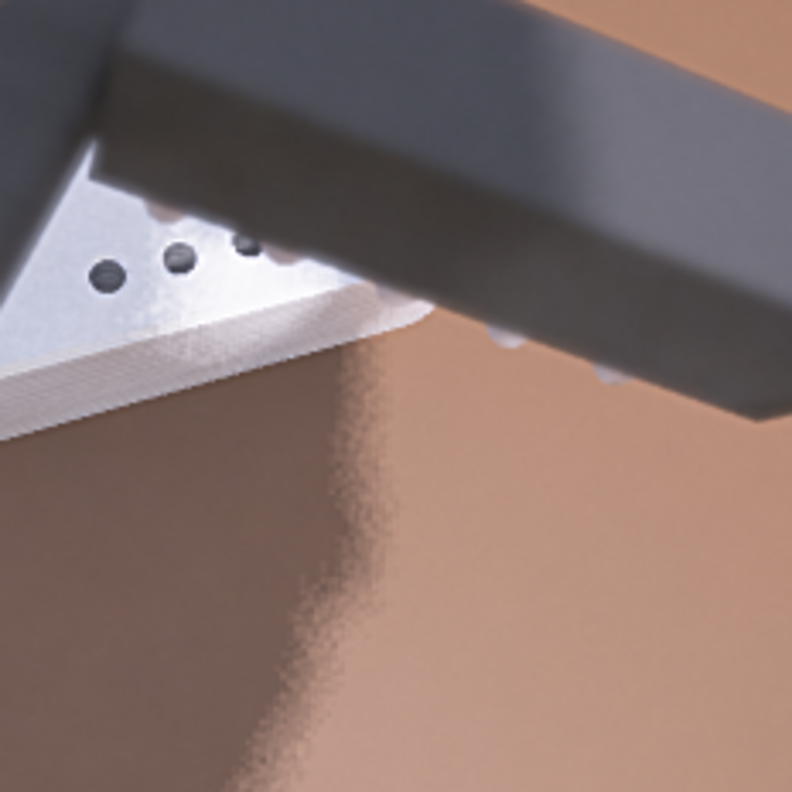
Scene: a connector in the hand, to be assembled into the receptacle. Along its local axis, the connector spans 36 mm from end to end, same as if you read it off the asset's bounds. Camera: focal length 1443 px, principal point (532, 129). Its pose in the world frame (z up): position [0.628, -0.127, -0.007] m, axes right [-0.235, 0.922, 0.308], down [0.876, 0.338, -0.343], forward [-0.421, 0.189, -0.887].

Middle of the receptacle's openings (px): (249, 240)
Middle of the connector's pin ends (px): (398, 284)
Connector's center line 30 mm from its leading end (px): (554, 164)
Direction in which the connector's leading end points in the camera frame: [-0.33, 0.29, 0.90]
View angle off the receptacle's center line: 18°
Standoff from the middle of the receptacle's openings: 68.0 mm
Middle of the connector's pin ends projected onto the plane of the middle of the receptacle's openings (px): (257, 439)
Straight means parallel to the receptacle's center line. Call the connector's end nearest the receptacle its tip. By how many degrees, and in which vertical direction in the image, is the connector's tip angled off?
3° up
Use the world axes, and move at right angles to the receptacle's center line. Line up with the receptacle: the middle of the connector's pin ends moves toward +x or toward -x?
-x
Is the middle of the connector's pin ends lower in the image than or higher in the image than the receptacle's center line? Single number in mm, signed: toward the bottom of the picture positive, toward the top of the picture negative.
22.4
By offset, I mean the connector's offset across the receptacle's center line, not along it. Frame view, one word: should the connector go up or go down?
up
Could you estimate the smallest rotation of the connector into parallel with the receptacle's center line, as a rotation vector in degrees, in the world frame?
[2, -3, 0]
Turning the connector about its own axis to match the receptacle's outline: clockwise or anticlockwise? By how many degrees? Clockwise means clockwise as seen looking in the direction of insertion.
Anticlockwise, 35°
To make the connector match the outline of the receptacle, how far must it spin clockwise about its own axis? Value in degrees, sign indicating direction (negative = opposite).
-35
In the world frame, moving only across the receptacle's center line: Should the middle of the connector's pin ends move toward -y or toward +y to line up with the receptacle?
-y
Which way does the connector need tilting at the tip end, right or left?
Right
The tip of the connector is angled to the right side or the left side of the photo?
It is angled to the left side.
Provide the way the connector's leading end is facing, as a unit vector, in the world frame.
[-0.05, -0.04, -1.00]
